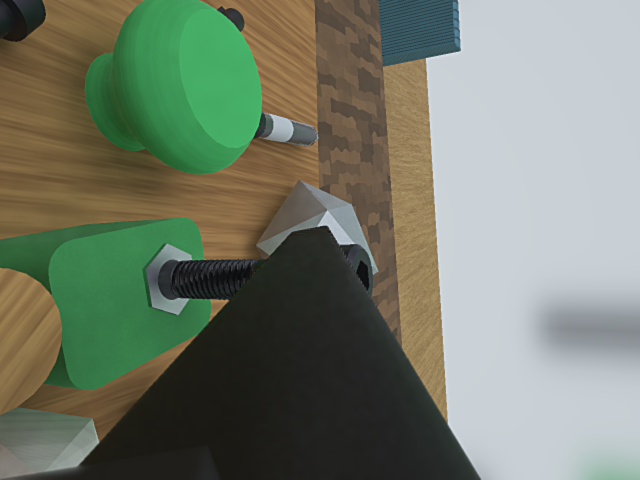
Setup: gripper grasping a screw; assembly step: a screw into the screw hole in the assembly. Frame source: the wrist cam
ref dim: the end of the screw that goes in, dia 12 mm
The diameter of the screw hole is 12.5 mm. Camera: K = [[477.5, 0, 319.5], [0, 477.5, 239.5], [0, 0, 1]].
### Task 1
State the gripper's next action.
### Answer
It's lined up and straight, so guide it straight in.
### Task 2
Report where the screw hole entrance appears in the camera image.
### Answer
(172, 279)
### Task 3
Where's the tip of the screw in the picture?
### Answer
(181, 279)
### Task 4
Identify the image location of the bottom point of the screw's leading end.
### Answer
(181, 298)
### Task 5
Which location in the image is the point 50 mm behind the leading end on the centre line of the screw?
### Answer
(330, 280)
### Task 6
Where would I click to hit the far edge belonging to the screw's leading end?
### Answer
(194, 279)
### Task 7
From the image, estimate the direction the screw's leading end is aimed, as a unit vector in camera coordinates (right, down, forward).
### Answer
[-0.90, 0.03, 0.43]
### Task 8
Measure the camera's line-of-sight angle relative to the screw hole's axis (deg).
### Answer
47 degrees
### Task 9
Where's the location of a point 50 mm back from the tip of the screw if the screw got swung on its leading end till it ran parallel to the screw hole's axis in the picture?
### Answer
(329, 279)
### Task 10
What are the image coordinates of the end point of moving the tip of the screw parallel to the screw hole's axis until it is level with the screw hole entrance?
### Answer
(173, 279)
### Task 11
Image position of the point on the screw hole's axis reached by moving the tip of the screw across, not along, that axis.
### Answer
(181, 279)
